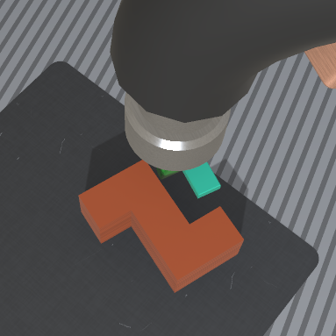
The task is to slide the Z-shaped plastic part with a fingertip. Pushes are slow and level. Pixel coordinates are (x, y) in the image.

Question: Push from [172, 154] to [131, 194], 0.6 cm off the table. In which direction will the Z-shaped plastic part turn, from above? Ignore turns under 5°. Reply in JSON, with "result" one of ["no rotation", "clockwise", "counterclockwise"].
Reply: {"result": "counterclockwise"}
